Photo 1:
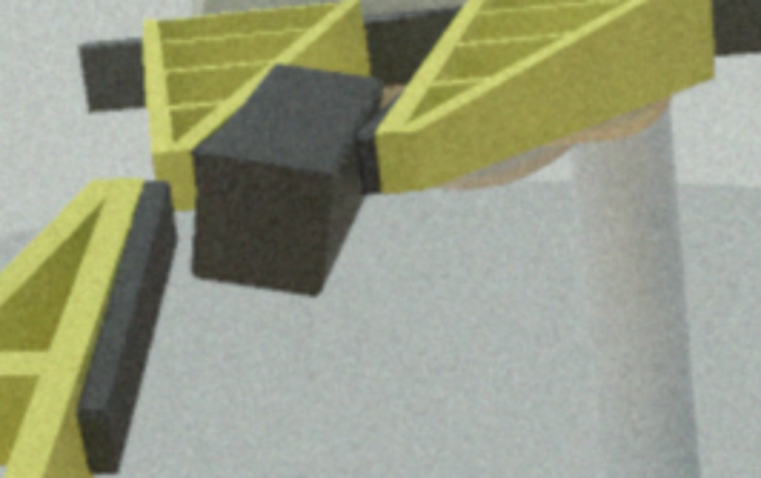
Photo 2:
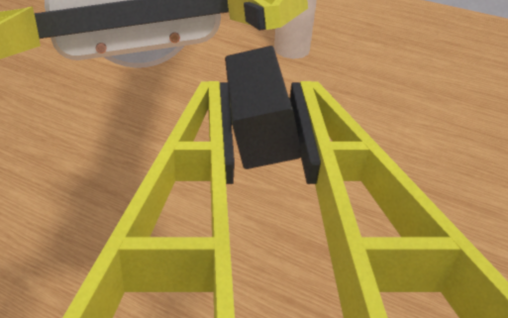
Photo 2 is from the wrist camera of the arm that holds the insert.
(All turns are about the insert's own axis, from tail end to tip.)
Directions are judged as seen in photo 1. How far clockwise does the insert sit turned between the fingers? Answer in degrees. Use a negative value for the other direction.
14
